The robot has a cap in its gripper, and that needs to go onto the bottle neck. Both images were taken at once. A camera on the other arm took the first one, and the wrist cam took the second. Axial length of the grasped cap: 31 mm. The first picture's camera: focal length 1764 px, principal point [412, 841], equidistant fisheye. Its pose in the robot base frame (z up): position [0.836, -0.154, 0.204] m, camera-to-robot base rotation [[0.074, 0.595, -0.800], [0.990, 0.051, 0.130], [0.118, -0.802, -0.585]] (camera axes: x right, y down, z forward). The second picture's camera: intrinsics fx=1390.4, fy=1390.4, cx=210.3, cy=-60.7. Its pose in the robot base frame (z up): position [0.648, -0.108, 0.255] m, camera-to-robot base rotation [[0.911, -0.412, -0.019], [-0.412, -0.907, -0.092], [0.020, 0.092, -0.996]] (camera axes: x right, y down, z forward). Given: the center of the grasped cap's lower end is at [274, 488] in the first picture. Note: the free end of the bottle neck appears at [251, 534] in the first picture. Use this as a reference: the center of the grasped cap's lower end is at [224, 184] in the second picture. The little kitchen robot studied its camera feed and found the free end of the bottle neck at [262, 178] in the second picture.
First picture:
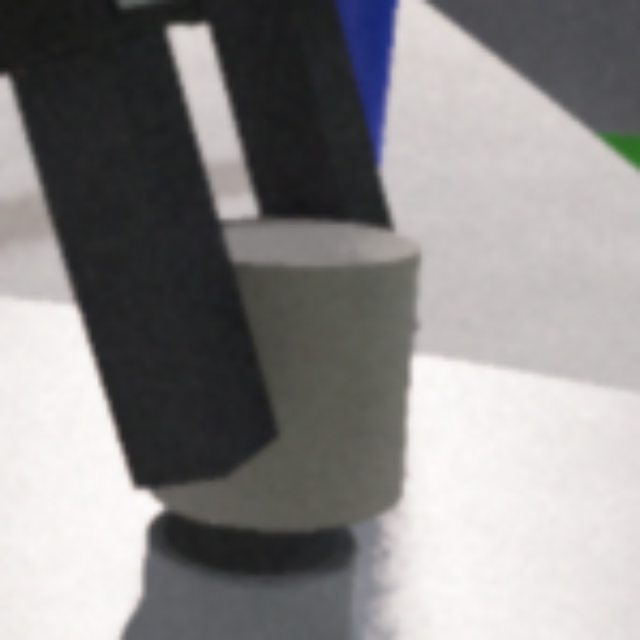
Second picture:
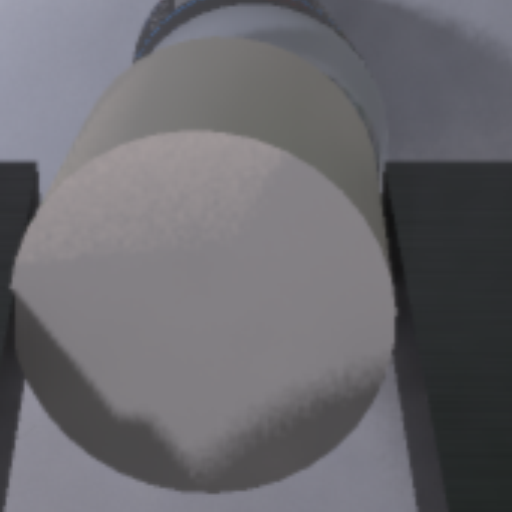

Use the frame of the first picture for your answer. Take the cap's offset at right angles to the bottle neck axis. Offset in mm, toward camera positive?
-3.8 mm
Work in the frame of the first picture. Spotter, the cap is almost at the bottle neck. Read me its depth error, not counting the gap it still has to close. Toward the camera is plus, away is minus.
-3.8 mm
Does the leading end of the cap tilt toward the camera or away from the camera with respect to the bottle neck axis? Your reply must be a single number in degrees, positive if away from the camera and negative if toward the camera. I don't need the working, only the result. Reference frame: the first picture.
-7
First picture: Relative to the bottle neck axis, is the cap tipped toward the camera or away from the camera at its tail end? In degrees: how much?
Away, 7 deg
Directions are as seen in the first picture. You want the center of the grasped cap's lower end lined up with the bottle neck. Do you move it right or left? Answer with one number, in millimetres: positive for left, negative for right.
2.3
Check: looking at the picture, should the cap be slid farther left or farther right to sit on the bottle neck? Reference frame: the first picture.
Farther left
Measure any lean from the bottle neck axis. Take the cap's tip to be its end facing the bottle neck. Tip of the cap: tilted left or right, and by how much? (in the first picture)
Right by 3°
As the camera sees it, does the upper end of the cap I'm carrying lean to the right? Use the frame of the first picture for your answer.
No
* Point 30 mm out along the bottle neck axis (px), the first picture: [271, 305]
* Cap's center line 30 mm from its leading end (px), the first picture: [285, 250]
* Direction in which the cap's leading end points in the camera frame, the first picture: [-0.07, 0.87, 0.49]
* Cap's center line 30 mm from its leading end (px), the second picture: [201, 309]
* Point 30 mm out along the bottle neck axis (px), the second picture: [282, 269]
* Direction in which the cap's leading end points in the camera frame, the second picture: [0.07, -0.18, 0.98]
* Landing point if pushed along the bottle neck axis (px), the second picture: [223, 172]
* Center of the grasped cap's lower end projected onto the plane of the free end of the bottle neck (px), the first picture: [271, 522]
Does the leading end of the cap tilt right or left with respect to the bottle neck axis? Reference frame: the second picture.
Right
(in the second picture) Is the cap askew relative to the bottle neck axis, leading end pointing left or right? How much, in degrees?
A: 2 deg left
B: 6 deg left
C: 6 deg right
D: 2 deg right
C
